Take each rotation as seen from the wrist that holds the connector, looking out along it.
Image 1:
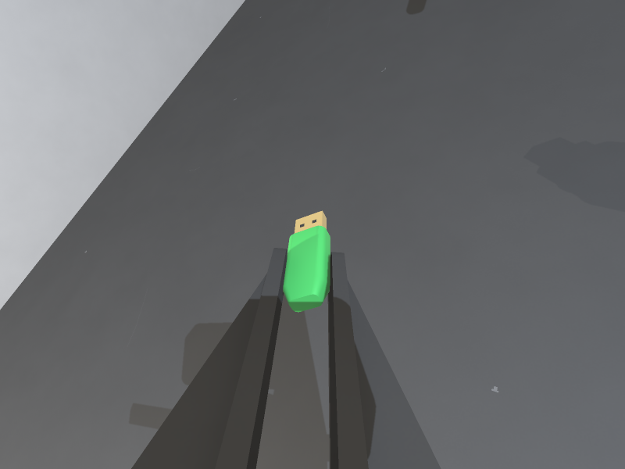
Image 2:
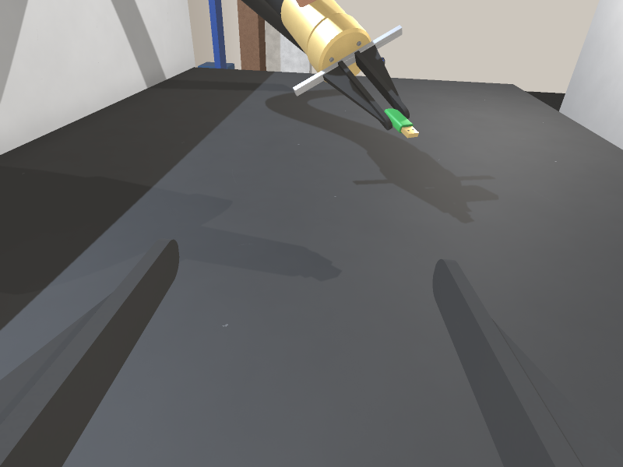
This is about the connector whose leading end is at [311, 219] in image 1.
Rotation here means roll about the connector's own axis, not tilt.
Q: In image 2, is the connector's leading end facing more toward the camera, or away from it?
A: Toward

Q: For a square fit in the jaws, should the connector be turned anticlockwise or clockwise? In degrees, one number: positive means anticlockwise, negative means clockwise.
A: -28
